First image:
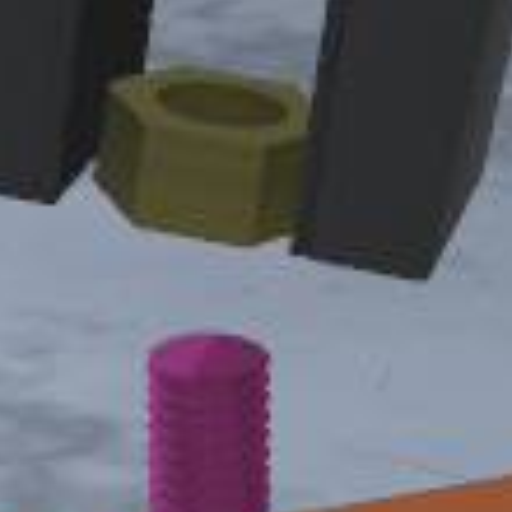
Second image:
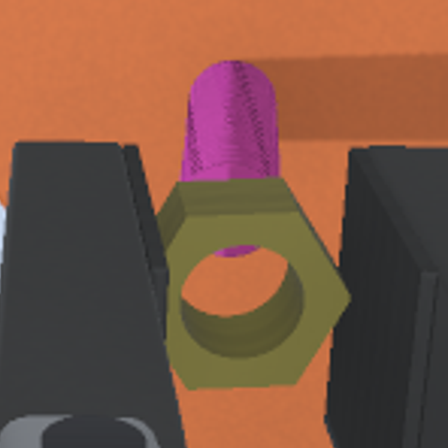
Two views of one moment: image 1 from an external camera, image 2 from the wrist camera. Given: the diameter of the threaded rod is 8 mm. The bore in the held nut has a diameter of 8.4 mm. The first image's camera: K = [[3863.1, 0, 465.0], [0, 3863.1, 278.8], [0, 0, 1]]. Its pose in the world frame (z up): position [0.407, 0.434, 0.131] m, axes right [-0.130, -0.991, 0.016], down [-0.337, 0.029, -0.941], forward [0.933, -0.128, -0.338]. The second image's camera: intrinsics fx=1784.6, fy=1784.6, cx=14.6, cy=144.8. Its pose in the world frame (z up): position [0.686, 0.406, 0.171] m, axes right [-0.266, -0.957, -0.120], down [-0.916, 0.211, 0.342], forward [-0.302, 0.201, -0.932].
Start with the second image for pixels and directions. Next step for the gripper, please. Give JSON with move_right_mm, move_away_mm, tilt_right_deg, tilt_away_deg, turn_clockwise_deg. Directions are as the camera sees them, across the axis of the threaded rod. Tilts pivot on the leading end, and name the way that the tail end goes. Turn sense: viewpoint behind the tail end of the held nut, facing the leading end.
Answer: {"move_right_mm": 0.0, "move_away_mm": 0.1, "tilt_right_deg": -8, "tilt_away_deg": 0, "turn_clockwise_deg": 0}
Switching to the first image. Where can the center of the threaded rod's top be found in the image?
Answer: x=208, y=353
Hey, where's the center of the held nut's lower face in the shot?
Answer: x=207, y=206
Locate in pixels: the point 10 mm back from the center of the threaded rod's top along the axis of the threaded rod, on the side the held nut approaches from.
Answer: x=207, y=203
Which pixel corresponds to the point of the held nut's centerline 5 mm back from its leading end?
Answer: x=218, y=131
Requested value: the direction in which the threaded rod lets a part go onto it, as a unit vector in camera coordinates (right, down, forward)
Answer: [-0.02, 0.94, 0.34]
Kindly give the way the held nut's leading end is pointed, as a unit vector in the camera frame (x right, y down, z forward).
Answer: [-0.16, 0.92, 0.35]
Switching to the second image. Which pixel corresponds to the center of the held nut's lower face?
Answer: x=228, y=262
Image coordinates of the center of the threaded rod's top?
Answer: x=229, y=211
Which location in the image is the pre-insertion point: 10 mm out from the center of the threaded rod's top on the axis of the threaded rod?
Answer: x=228, y=265
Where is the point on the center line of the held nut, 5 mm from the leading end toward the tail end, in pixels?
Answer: x=238, y=291
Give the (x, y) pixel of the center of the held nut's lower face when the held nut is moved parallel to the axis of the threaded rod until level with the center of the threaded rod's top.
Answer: x=229, y=210
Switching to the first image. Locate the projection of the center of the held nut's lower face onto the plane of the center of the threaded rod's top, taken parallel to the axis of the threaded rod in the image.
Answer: x=208, y=352
